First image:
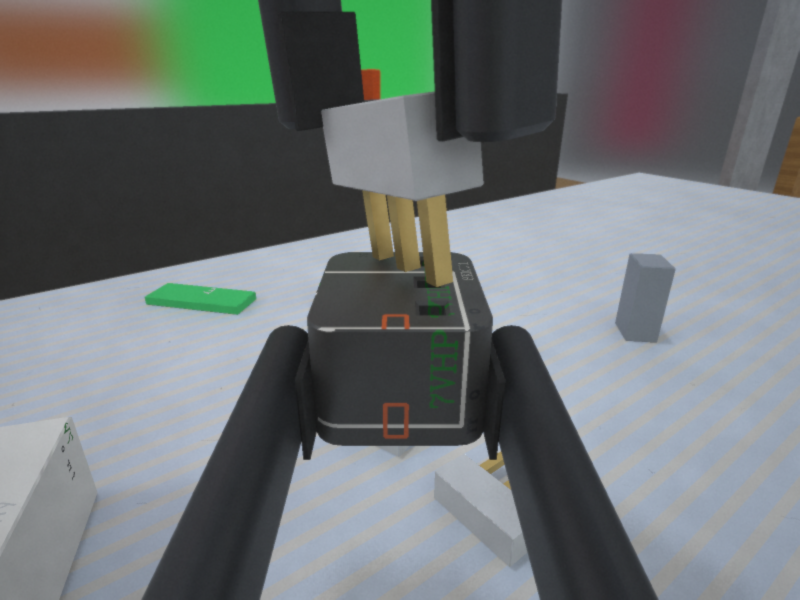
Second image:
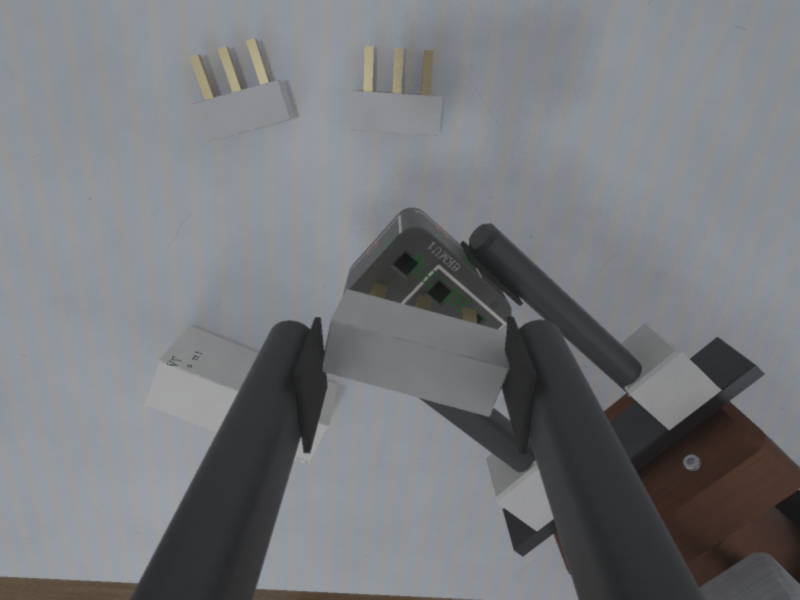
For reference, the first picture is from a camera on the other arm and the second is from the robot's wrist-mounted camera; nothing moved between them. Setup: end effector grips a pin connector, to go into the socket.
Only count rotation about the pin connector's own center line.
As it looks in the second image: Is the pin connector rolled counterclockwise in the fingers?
no

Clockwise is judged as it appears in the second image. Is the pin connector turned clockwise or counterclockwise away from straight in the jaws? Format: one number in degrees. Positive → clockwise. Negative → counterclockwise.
14.5
